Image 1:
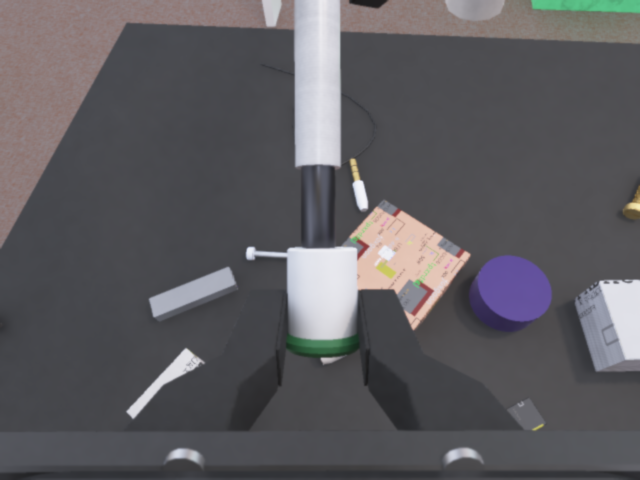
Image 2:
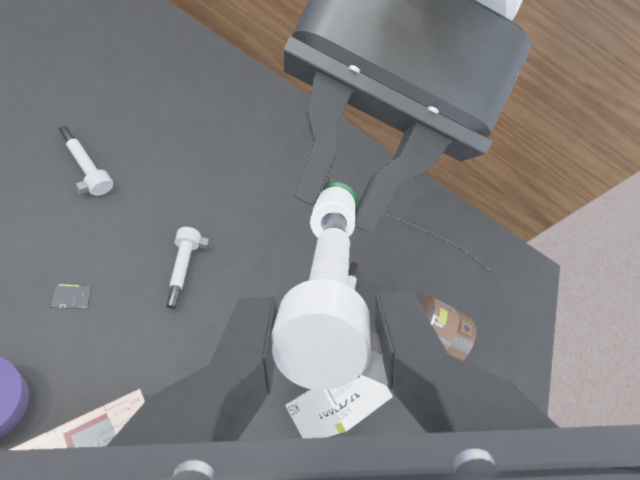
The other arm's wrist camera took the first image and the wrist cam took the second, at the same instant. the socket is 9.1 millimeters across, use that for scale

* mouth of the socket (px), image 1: (322, 248)
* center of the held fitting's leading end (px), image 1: (318, 247)
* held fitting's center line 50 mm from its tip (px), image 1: (317, 35)
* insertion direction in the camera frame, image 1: [0.00, 1.00, 0.02]
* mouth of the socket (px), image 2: (332, 223)
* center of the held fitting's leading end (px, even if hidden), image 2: (336, 222)
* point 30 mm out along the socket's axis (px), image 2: (327, 259)
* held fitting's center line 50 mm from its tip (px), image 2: (327, 290)
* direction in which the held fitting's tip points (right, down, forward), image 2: [0.08, -0.40, 0.91]
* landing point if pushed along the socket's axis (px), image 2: (336, 221)
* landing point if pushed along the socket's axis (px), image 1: (318, 248)
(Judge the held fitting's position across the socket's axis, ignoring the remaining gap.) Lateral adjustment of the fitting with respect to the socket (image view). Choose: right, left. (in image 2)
Left
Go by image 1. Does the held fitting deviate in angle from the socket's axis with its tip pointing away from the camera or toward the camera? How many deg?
0°
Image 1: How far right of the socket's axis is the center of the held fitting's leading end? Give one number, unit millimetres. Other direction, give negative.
-1
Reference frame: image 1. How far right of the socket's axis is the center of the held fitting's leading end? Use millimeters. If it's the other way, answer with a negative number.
-1
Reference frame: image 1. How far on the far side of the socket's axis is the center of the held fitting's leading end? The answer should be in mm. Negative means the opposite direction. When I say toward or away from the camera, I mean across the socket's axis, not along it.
-1
